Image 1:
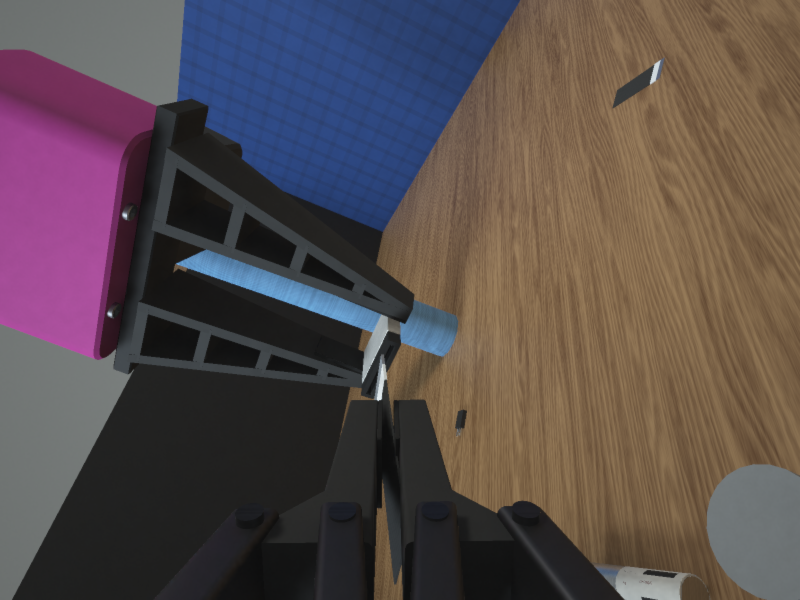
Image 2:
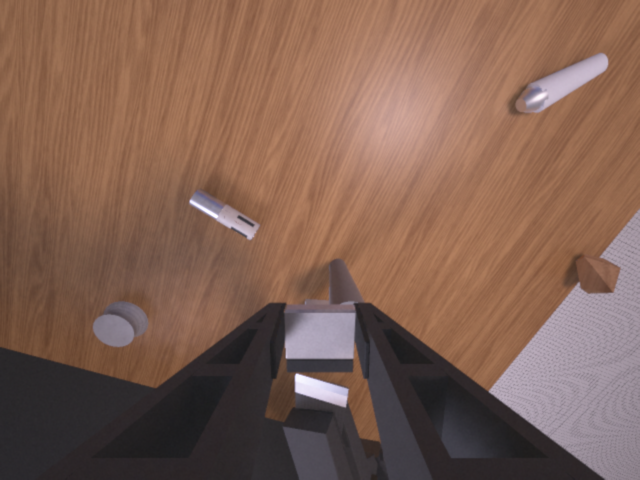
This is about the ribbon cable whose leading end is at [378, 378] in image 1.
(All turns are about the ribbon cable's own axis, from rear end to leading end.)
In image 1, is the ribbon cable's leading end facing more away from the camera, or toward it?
Away

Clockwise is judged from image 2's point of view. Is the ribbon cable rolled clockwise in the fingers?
No

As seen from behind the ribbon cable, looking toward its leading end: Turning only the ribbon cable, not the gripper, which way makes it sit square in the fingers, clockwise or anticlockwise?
Anticlockwise
